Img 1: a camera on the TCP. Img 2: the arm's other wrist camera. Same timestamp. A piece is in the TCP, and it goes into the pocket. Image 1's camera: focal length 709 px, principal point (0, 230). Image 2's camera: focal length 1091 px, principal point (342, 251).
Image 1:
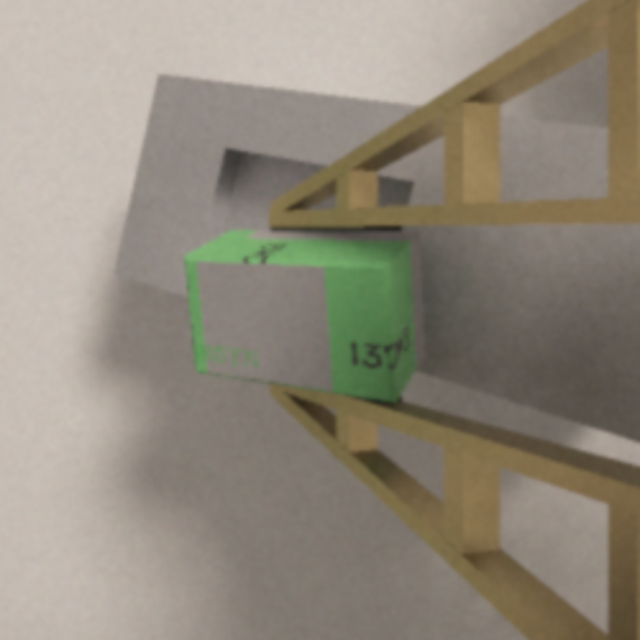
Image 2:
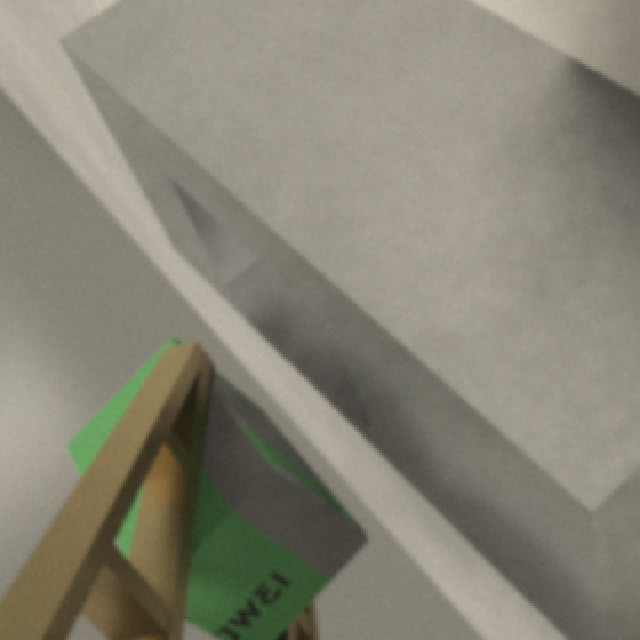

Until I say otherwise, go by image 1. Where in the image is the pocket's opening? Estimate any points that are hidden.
(296, 226)
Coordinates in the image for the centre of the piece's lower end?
(323, 287)
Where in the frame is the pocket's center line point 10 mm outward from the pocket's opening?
(280, 226)
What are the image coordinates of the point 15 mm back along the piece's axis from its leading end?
(292, 314)
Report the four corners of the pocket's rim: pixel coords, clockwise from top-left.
(225, 147), (414, 181), (376, 316), (197, 264)
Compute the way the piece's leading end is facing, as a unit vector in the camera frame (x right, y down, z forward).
[0.65, -0.22, 0.72]
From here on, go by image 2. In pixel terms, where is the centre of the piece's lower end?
(268, 432)
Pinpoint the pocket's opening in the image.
(270, 302)
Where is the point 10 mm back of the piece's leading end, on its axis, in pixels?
(213, 490)
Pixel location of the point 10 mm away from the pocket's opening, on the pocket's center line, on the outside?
(208, 350)
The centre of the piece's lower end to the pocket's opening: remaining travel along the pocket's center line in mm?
10.4 mm
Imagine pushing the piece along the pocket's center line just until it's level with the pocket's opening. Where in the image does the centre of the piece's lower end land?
(330, 381)
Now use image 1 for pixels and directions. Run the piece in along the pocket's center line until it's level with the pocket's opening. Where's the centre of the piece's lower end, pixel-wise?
(337, 283)
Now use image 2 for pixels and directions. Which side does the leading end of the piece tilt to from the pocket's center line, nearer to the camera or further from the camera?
nearer
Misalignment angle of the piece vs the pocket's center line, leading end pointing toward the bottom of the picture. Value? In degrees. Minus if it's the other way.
-7.1
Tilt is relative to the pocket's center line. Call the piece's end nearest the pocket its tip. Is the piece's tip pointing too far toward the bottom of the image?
No
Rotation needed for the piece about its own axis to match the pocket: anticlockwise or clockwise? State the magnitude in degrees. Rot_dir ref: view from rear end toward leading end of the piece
14.0° clockwise
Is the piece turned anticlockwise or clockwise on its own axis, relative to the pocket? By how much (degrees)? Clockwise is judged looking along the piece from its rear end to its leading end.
14.0° anticlockwise
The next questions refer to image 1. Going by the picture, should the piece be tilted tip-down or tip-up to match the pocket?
tip-down
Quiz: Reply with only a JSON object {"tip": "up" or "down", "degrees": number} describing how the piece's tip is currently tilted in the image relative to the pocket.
{"tip": "up", "degrees": 12.9}
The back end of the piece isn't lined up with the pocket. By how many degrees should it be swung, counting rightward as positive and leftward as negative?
+4.0°
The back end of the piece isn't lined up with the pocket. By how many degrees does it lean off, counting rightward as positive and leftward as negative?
-4.0°
